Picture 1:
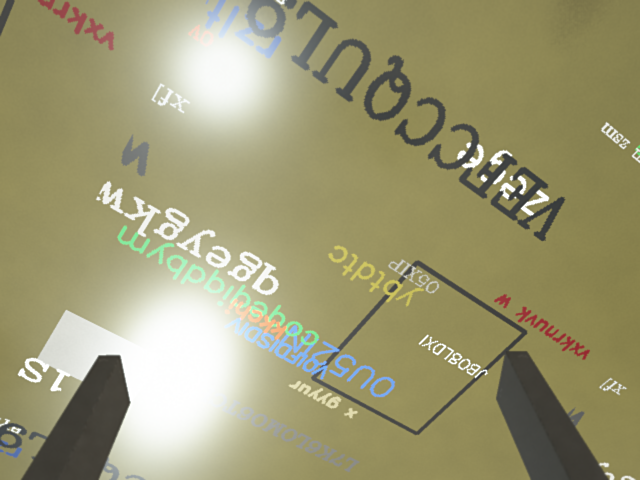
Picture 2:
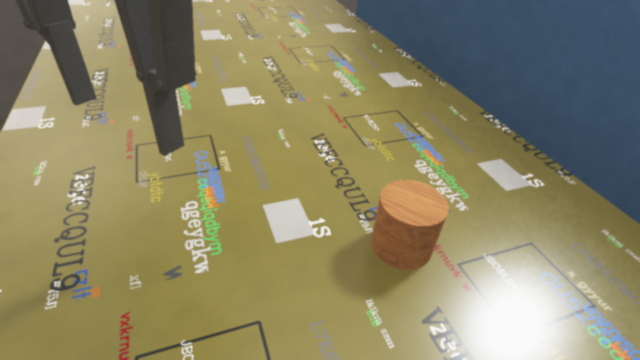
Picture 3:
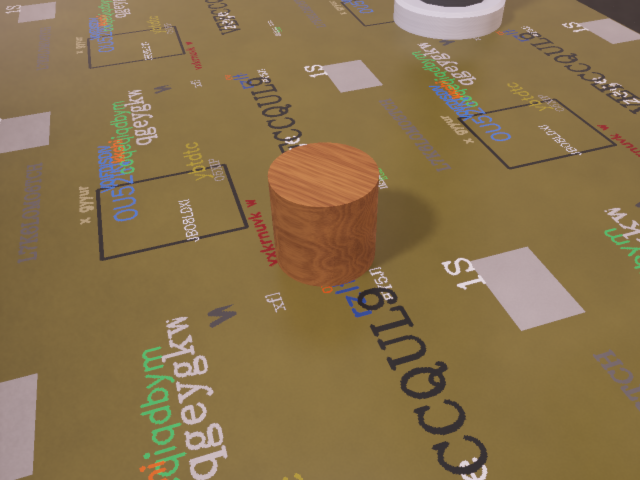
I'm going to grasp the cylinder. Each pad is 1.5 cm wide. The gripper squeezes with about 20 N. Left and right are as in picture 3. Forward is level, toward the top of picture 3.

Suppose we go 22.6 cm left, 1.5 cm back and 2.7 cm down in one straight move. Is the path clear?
Yes
